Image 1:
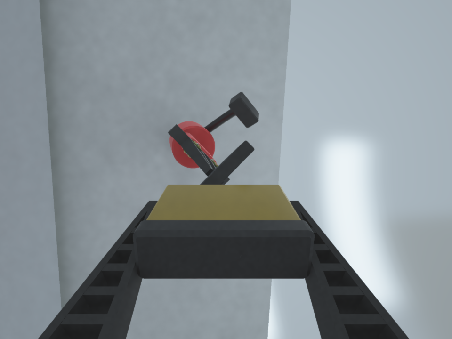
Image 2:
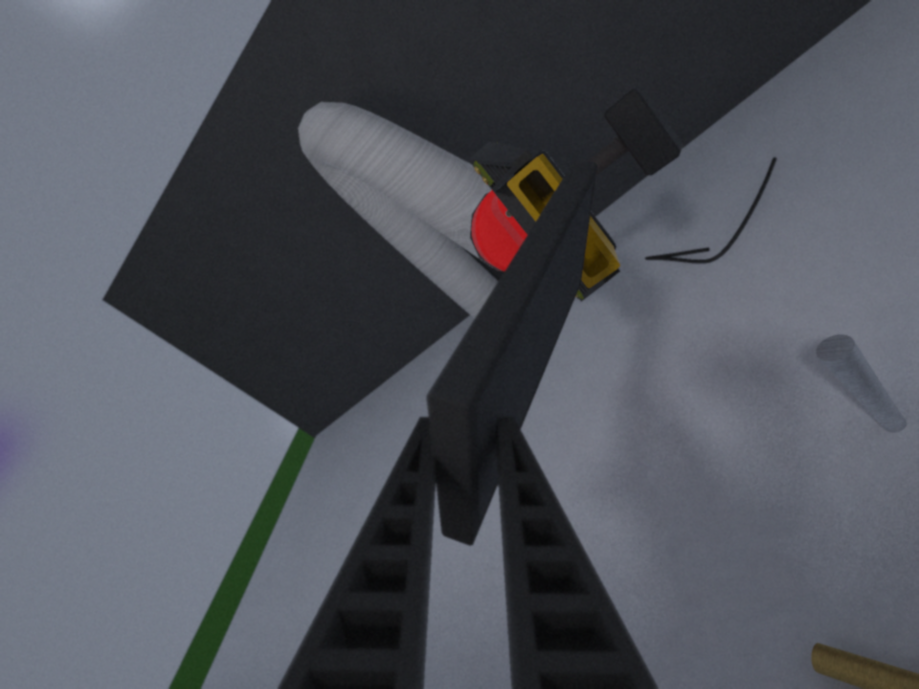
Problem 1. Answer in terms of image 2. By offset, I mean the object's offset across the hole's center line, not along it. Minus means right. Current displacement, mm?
-5 mm
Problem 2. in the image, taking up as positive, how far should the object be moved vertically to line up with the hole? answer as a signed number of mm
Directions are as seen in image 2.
-4 mm
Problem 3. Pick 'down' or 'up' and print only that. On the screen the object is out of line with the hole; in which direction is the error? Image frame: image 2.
up
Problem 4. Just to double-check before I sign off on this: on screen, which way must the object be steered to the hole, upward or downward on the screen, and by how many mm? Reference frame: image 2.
Downward, 4 mm
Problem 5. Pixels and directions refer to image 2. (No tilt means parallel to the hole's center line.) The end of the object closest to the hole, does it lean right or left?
It leans right.
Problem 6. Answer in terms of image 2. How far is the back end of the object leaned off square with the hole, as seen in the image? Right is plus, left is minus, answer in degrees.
-11°
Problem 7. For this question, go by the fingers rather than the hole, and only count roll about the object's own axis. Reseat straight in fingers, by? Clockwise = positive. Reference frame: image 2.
+2°
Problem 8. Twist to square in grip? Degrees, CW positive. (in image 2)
+2°
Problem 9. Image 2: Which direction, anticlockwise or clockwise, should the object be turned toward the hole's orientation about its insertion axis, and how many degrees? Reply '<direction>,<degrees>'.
anticlockwise,44
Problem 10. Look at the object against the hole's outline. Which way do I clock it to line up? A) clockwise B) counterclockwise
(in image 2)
B
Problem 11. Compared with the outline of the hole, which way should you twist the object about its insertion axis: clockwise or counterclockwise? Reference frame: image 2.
Twist it counterclockwise.
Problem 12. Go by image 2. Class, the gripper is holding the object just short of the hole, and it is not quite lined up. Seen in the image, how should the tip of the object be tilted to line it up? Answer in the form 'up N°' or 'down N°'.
down 17°
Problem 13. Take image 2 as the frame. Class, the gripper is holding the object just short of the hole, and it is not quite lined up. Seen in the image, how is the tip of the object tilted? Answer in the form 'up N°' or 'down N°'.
up 17°
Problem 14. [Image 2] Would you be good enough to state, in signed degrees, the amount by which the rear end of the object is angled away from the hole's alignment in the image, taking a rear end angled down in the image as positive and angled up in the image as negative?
+17°
